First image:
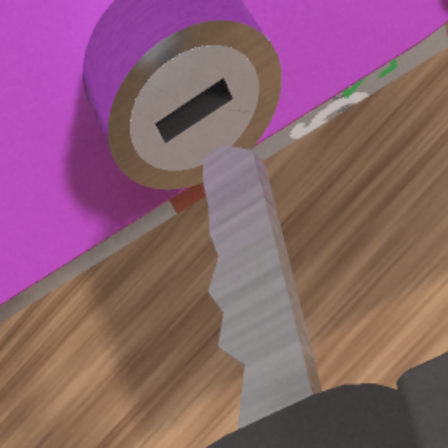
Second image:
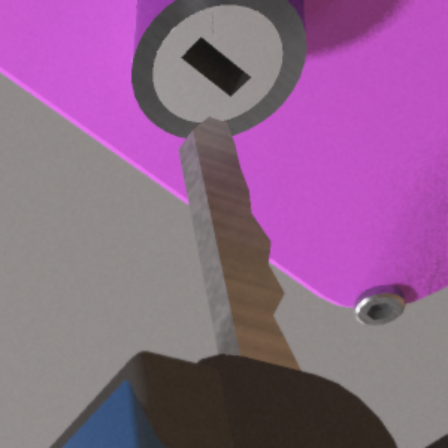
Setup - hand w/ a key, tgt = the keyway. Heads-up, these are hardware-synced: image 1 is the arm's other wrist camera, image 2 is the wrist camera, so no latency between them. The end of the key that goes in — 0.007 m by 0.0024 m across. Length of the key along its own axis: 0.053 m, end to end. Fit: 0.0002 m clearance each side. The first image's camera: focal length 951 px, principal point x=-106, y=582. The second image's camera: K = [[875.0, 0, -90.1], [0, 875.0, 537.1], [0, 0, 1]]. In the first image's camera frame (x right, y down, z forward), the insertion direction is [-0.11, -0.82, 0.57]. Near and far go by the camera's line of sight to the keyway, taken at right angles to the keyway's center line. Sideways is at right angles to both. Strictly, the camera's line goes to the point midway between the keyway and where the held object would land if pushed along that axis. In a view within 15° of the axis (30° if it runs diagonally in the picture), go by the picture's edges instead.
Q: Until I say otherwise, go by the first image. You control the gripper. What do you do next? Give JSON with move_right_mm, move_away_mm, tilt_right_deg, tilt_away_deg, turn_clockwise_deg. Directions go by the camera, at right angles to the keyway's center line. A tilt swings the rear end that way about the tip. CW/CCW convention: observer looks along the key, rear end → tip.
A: {"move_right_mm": 0.0, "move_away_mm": 0.7, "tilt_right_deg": 10, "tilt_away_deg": -3, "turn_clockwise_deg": 11}
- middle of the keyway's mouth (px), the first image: x=193, y=111
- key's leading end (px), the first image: x=219, y=159
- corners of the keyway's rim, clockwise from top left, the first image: x=154, y=123, x=223, y=77, x=233, y=98, x=165, y=143
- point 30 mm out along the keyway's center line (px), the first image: x=296, y=301
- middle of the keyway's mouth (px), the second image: x=216, y=67
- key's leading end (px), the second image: x=210, y=129
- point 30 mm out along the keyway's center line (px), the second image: x=213, y=269
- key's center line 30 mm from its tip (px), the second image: x=264, y=367
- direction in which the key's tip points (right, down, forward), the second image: [0.00, -0.89, 0.45]
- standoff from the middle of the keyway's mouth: 0.0095 m
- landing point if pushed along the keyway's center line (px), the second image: x=211, y=72
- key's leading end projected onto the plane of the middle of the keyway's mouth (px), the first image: x=190, y=106
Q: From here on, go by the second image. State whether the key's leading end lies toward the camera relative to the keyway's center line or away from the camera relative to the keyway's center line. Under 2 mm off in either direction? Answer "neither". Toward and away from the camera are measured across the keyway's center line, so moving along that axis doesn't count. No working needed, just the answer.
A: neither
